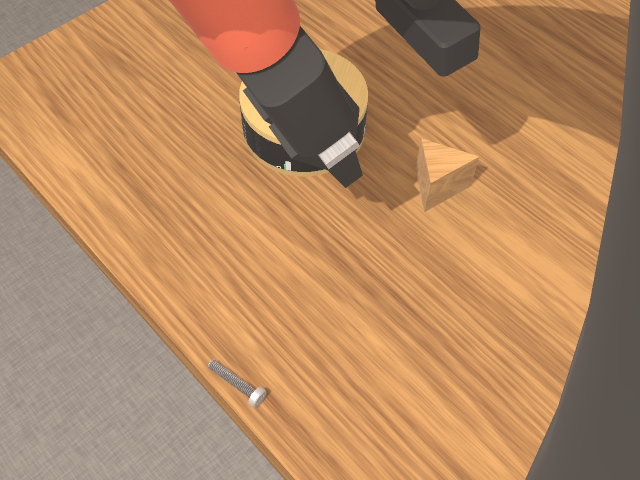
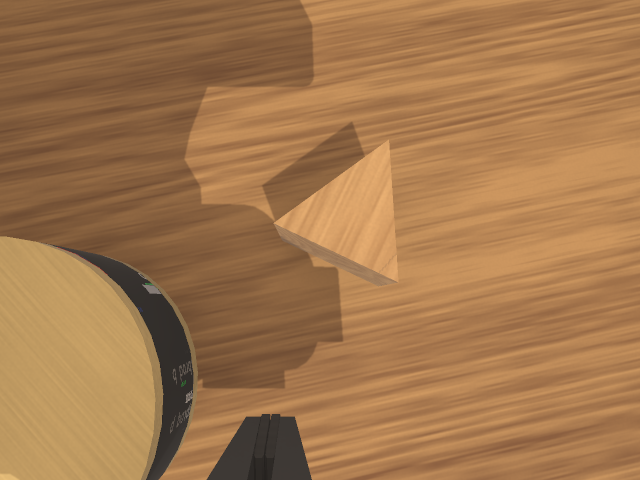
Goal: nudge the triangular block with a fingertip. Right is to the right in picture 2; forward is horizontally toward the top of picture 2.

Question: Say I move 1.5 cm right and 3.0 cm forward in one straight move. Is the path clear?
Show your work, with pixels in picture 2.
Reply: Path of the gripper's tip: (271, 436) to (331, 313)
Height above the table: 2.7 cm to 2.7 cm
Nothing is in the way.
Answer: Yes

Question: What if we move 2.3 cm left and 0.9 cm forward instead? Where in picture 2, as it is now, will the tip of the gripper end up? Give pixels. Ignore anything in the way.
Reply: (182, 400)
